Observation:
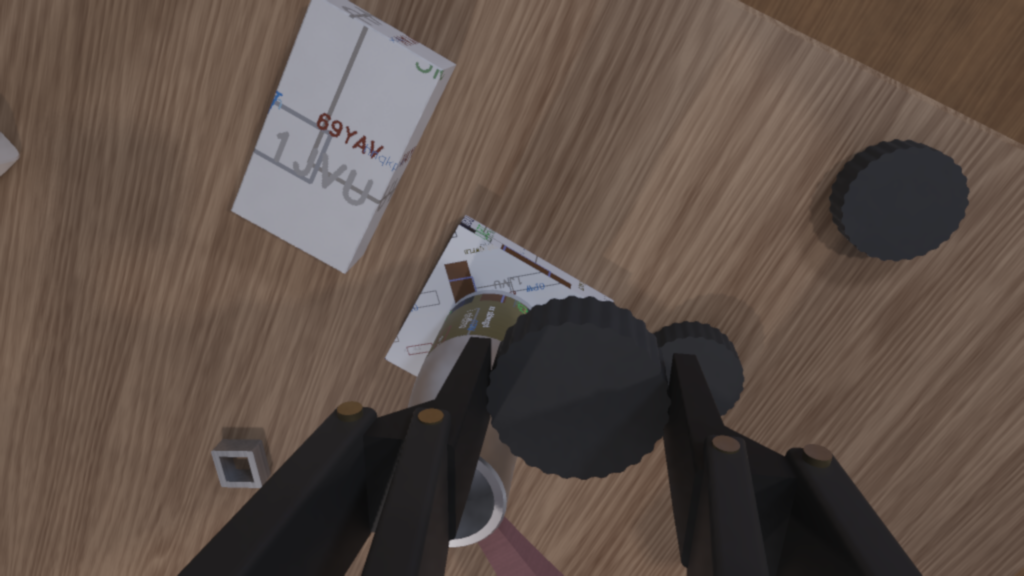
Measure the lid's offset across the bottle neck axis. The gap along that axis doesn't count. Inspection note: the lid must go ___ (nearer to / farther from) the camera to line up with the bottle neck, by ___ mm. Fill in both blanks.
Farther from, 49.9 mm
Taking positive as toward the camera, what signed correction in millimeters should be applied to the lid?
-49.9 mm
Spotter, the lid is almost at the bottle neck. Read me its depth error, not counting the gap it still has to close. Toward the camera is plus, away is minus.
+49.9 mm
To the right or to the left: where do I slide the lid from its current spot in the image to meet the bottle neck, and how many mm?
To the left, 27.9 mm
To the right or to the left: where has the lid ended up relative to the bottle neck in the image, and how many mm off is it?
To the right, 27.9 mm
